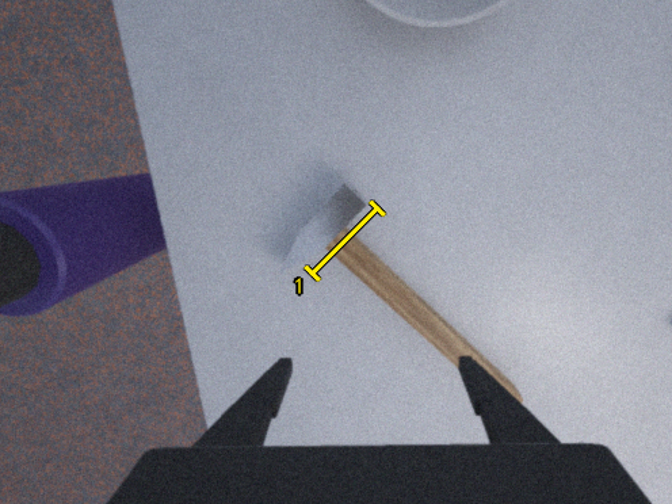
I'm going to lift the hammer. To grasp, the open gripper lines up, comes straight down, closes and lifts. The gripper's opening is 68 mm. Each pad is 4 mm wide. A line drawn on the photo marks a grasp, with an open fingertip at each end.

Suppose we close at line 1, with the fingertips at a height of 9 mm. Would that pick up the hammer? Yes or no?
Yes
